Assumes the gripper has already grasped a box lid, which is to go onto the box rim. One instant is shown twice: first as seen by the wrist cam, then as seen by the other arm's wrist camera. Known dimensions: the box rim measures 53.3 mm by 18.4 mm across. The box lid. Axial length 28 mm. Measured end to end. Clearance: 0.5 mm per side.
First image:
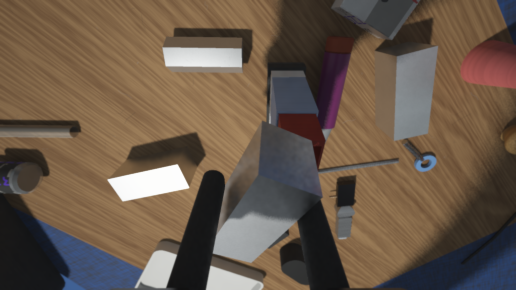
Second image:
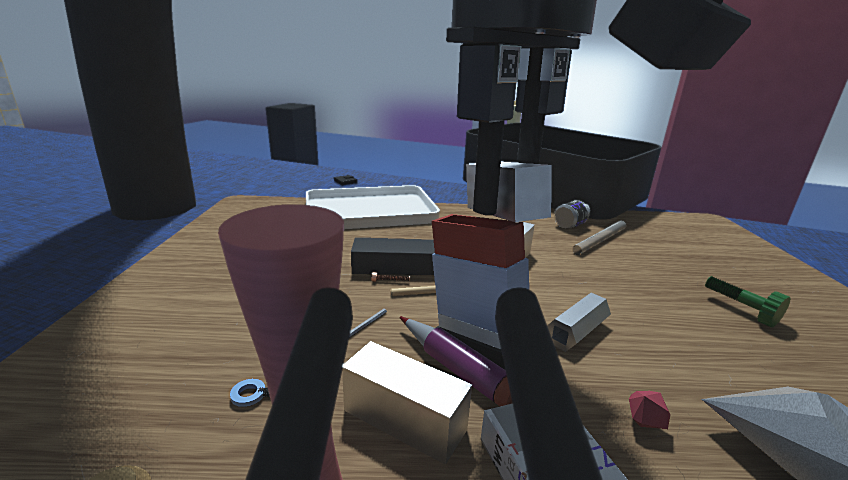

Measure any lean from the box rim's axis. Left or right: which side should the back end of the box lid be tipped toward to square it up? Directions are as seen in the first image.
Right

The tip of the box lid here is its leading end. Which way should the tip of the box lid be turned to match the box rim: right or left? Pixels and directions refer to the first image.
Left

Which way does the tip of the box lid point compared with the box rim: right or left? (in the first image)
Right

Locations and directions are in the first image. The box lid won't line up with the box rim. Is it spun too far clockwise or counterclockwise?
It's spun 24.4° too far clockwise.

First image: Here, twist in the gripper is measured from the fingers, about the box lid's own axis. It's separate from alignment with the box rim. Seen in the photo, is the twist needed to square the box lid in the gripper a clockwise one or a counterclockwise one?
It's a counterclockwise twist.

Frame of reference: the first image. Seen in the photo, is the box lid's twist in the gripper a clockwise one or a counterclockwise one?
It's a clockwise twist.

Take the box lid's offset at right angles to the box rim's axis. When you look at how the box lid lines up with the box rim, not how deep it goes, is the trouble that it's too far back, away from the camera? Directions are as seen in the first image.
No

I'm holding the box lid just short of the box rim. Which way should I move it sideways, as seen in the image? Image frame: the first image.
Right.

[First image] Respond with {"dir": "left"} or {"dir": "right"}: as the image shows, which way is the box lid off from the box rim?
{"dir": "left"}

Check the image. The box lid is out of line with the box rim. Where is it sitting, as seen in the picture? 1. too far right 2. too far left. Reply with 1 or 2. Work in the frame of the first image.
2
